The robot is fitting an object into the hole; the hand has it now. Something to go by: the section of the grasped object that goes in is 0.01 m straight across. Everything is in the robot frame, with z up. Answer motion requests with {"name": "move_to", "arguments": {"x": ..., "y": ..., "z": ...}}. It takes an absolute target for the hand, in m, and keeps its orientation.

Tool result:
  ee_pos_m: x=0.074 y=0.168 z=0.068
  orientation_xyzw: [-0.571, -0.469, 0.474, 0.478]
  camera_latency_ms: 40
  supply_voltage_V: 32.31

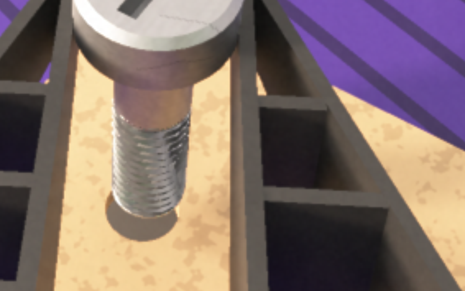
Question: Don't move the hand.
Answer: {"name": "move_to", "arguments": {"x": 0.074, "y": 0.168, "z": 0.068}}
